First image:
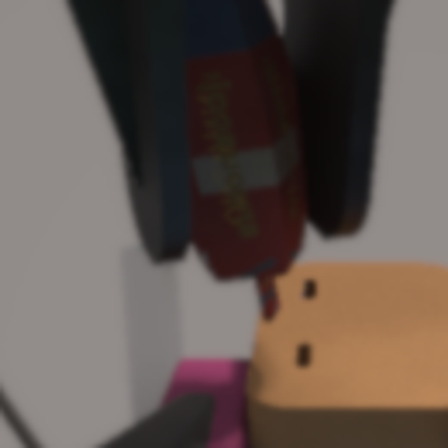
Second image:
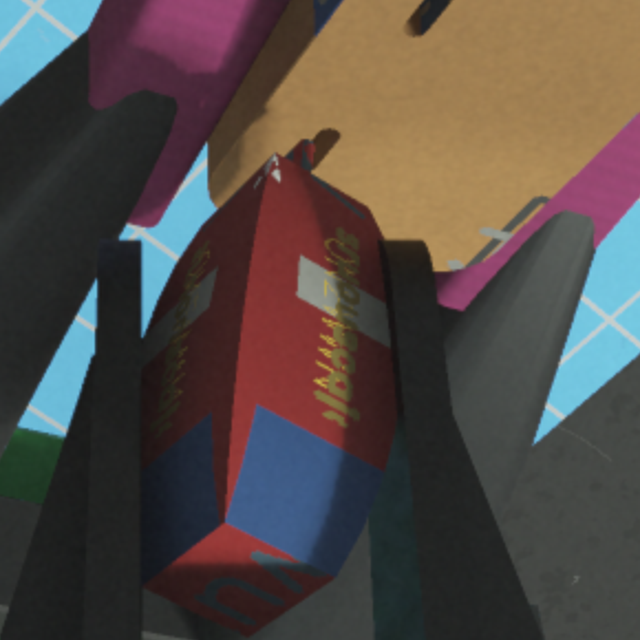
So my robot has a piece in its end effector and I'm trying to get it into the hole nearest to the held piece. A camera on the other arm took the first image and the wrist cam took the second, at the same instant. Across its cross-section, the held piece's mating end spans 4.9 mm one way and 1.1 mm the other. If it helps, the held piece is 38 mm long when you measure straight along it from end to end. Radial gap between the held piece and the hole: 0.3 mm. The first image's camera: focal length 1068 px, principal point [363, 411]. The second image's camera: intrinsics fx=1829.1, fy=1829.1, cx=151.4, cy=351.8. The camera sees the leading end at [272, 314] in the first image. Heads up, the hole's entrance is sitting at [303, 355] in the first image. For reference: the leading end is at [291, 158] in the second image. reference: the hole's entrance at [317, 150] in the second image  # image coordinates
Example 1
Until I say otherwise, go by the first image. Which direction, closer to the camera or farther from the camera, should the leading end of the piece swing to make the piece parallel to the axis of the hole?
Farther
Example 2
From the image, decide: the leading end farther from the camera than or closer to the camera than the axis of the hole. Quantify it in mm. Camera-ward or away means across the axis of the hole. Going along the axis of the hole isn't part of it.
Farther, 3 mm
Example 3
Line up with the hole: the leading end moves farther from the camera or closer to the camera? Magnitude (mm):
Closer, 3 mm
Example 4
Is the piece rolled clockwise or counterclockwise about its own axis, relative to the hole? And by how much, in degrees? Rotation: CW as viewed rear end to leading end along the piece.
Clockwise, 9°
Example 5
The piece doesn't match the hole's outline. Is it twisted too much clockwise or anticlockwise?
clockwise
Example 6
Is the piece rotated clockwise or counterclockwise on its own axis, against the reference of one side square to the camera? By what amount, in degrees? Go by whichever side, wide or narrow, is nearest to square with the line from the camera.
Unclear from this view: probably between 38° clockwise and 1° clockwise. A closer look or another angle would help.
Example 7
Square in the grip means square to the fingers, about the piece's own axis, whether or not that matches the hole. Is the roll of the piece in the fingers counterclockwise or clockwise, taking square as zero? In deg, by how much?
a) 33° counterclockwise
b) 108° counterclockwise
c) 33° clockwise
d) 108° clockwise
c
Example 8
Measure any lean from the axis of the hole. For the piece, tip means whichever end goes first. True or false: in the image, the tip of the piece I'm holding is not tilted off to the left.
True
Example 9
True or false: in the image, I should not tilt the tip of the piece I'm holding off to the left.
False
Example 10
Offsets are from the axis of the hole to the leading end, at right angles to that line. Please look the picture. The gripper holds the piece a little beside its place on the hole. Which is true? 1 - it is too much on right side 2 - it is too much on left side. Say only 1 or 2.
2
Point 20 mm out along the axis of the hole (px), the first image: [297, 189]
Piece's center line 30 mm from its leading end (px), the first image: [212, 44]
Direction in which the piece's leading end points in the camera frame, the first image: [0.17, 0.88, 0.44]
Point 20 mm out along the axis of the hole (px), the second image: [323, 375]
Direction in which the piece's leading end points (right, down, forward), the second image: [0.14, -0.75, 0.65]
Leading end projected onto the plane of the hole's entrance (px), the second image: [290, 117]
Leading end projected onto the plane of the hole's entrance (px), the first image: [274, 343]
